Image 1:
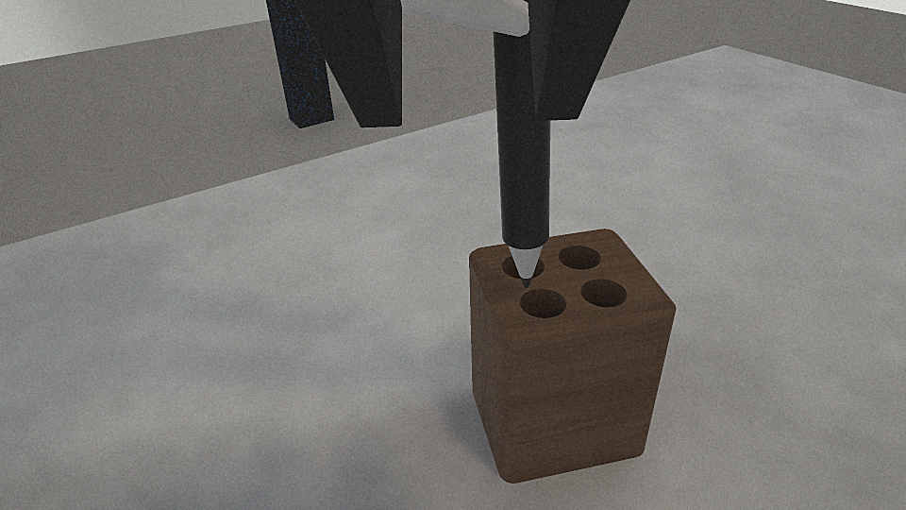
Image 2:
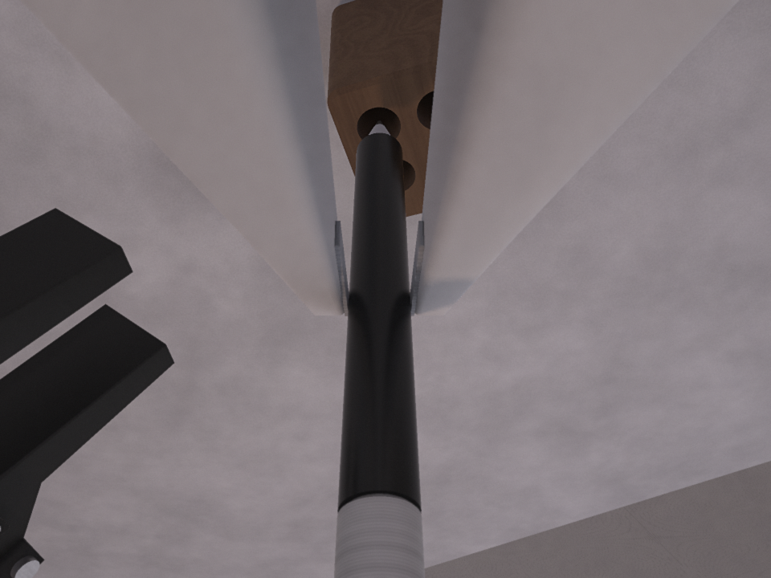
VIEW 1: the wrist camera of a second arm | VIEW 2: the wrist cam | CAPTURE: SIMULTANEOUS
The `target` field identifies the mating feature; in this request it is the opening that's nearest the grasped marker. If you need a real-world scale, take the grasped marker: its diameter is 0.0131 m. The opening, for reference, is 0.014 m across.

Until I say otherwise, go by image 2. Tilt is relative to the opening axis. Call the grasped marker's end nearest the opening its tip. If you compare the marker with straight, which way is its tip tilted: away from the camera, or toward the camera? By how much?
Away from the camera, 3 degrees
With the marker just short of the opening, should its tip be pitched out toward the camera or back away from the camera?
Out toward the camera
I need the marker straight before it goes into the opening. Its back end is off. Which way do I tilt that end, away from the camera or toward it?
Away from the camera.
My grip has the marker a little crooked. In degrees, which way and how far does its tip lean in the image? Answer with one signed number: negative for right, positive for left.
-2°
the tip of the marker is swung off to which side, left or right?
right
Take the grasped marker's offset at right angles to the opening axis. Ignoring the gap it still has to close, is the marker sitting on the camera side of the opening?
Yes
